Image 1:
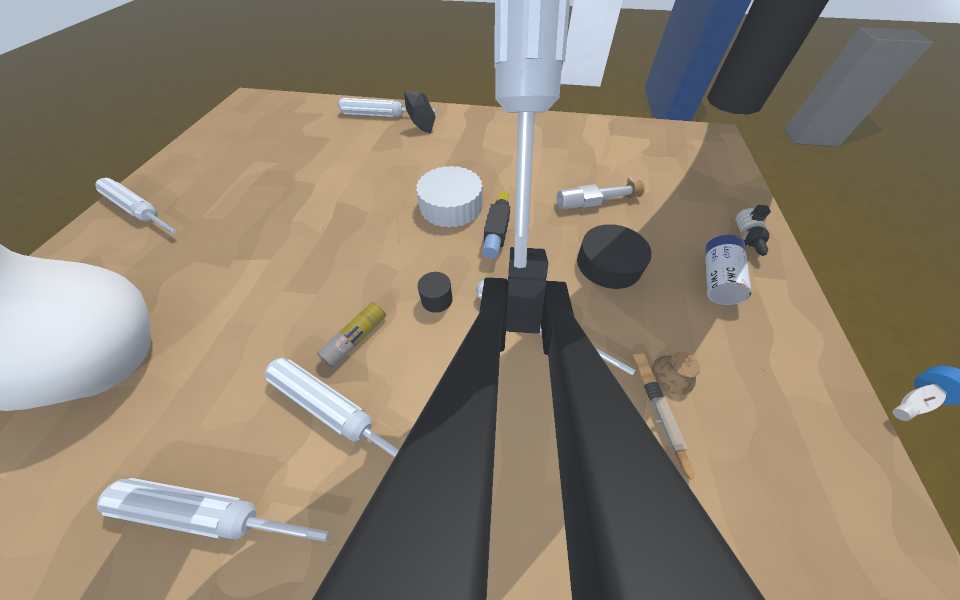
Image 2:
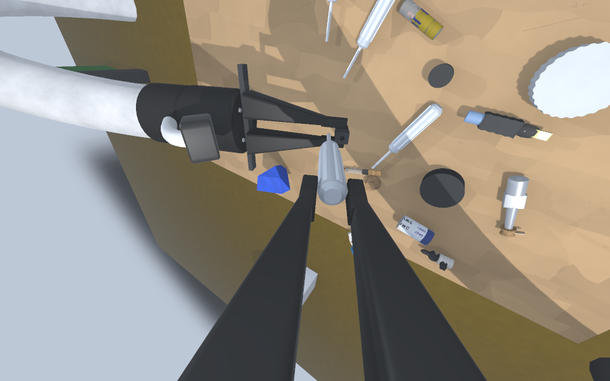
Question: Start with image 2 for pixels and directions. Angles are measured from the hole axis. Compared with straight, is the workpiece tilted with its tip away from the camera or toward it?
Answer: It's tilted with its tip away from the camera.
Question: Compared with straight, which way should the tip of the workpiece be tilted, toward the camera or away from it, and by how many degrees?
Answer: Toward the camera, 2°
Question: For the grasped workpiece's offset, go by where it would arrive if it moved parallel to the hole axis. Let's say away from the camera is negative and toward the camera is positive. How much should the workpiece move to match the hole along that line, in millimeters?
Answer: -6 mm
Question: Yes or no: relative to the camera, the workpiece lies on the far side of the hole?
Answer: No
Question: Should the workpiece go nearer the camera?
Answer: No
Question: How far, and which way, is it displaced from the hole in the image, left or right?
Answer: 14 mm left
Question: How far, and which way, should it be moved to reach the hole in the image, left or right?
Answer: 14 mm right
